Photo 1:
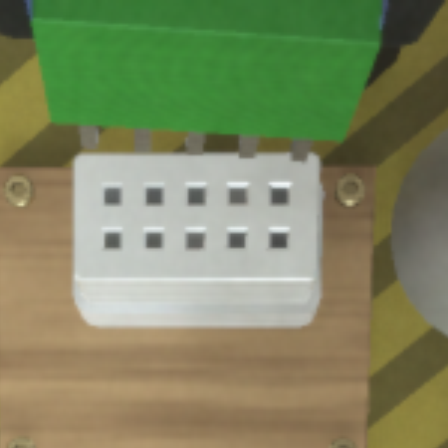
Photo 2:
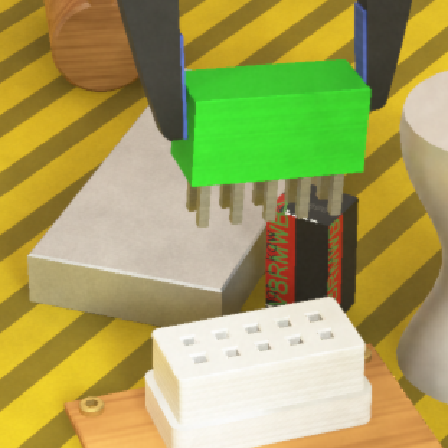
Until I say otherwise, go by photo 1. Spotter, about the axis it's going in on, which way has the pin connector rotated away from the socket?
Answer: Clockwise
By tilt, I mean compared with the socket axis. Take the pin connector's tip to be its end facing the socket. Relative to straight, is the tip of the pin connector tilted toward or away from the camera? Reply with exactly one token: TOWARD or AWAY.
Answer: TOWARD
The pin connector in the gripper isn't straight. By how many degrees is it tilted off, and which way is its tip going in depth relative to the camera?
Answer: 2°, tip toward the camera
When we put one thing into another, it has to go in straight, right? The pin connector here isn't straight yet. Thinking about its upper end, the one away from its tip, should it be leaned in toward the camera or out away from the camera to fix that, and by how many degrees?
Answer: In toward the camera, 2 degrees.
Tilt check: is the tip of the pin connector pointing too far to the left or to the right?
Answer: left
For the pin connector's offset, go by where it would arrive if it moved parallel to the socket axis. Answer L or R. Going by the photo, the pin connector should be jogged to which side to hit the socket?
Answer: L
